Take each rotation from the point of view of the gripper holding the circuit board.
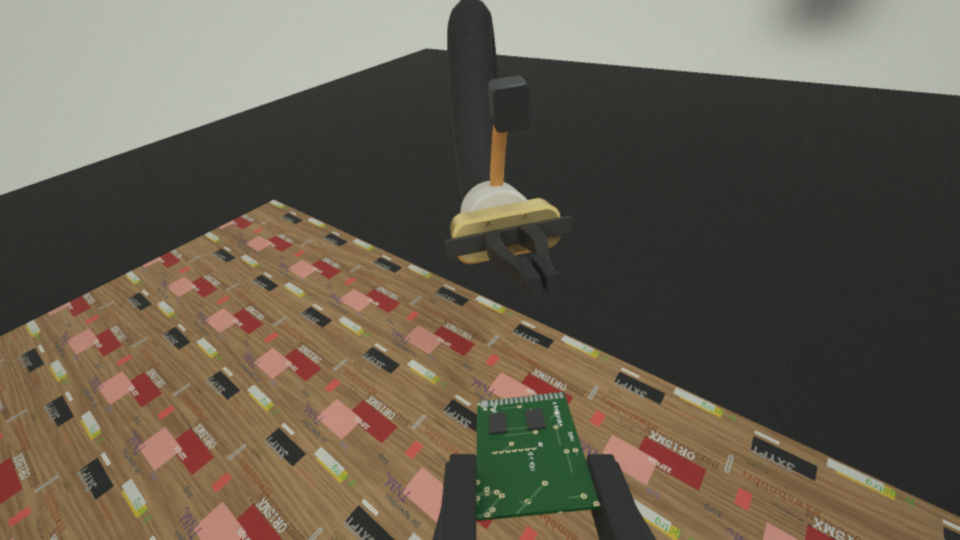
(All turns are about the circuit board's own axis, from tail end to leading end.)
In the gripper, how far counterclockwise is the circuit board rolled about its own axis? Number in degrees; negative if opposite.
8
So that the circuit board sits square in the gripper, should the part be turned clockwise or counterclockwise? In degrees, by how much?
clockwise, 8°
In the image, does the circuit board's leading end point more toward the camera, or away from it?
away
